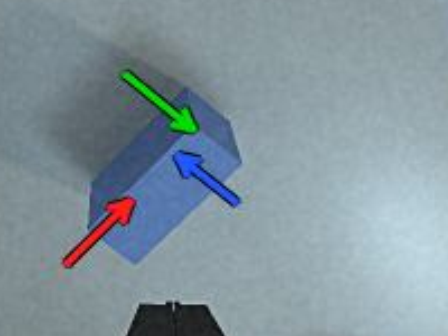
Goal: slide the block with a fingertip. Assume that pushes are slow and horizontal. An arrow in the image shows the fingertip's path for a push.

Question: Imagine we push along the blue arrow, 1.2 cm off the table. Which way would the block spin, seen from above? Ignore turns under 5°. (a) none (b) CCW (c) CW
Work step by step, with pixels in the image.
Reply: The push goes from (235, 201) to (178, 156).
In the image, it goes mostly left.
The center of mass is at (161, 173). Projected to the push's height, it's at (160, 167).
The push's line passes above the center of mass.
Pushing left, above the center of mass, turns it counterclockwise.
Answer: b
